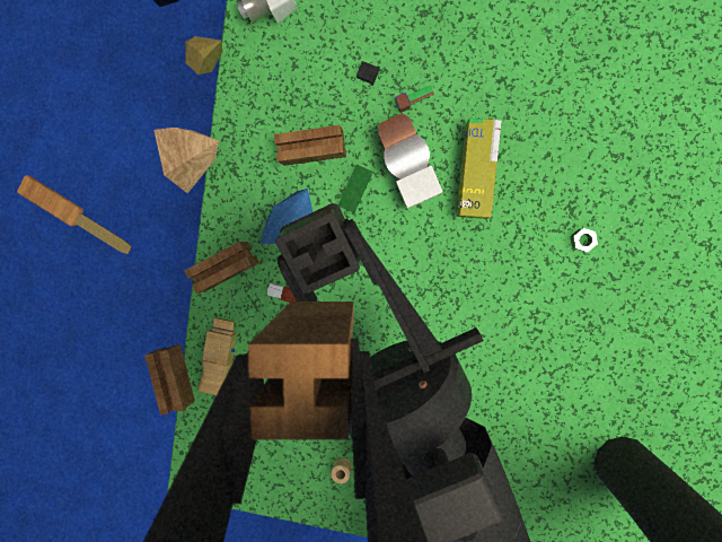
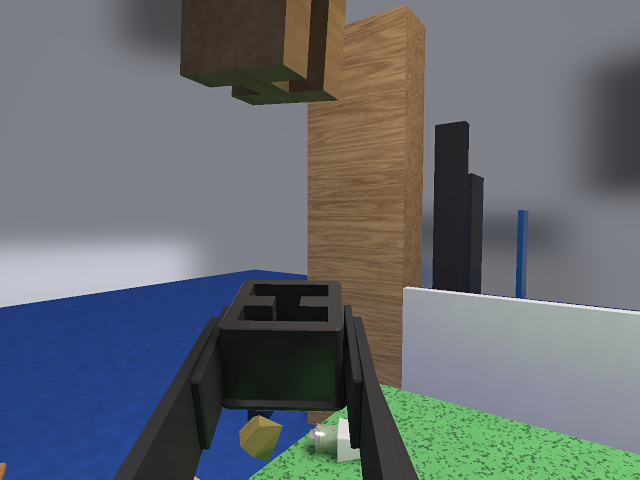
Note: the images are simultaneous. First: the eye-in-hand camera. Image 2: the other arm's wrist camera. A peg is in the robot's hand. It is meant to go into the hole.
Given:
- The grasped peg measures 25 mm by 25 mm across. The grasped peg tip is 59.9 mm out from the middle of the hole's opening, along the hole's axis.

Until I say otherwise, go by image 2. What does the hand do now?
Swing the peg's rear end 5 degrees left and 10 degrees closer to the camera, pivoting on its leading end. Roll it 25 degrees counterclockwise, as seen from its rear end. Shift the peg 3.8 mm right and 17.3 mm farther from the camera. Then slide it straight in.
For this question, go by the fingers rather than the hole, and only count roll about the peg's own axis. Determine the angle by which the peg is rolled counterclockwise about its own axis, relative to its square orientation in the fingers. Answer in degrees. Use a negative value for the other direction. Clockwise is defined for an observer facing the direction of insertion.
-1
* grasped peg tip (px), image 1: (322, 332)
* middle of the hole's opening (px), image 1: (317, 254)
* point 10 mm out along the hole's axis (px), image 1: (316, 259)
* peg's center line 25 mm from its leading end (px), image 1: (315, 350)
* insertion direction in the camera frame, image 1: [-0.01, -0.29, 0.96]
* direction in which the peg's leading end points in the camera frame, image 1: [0.00, -0.10, 1.00]
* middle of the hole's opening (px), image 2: (287, 300)
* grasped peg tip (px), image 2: (265, 88)
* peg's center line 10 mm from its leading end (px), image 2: (267, 41)
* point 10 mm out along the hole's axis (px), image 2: (286, 270)
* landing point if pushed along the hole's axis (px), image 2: (274, 330)
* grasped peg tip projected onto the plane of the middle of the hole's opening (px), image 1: (330, 284)
